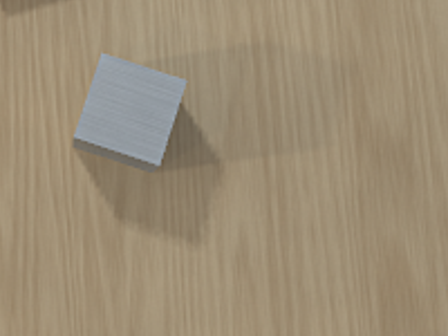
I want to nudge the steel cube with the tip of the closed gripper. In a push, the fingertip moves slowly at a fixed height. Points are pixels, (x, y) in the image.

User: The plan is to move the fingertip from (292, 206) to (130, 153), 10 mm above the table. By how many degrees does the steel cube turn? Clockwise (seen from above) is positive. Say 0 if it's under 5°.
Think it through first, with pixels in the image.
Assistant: In the image, it goes mostly left.
The center of mass is at (127, 115).
The push's line passes below the center of mass.
Pushing left, below the center of mass, turns it clockwise.
Answer: 39
